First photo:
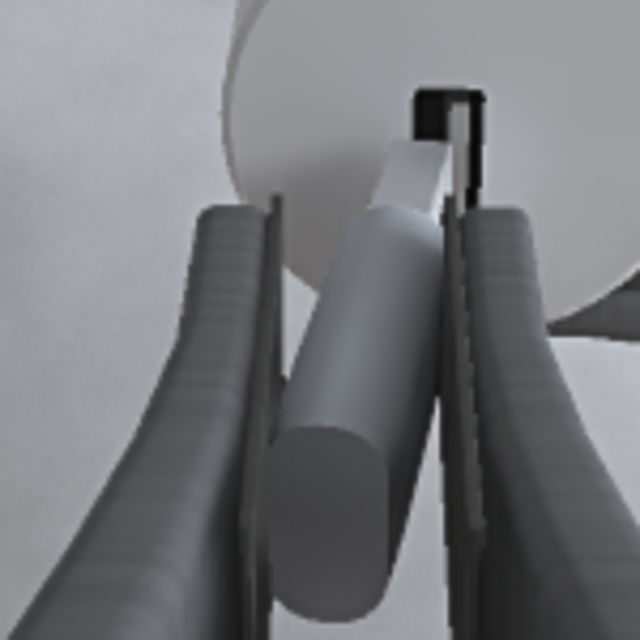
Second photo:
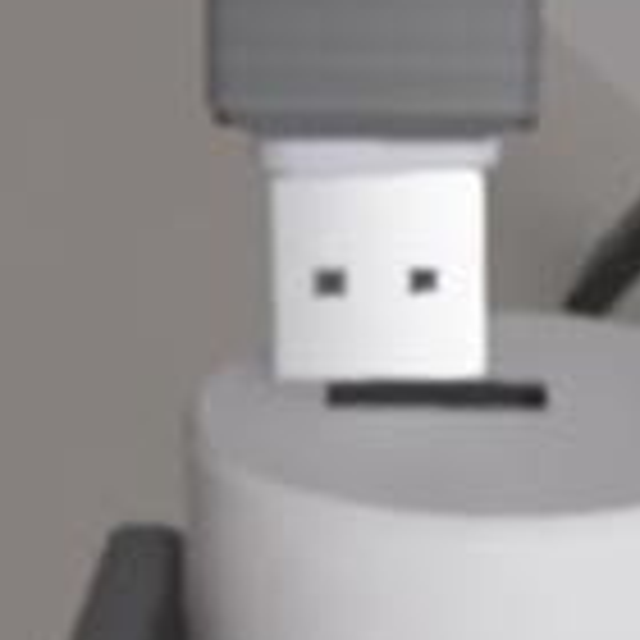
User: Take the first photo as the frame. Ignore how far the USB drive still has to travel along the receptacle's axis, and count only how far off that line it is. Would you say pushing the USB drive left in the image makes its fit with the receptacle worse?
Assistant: Yes
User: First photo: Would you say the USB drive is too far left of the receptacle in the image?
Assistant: Yes
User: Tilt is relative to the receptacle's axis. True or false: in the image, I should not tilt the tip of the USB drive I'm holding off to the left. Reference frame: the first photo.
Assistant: False
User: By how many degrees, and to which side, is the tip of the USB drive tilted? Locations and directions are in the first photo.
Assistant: 9° to the right
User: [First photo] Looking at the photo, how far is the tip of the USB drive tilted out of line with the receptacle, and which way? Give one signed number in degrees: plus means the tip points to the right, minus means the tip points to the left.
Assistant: 9°
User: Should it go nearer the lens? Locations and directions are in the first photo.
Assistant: Yes
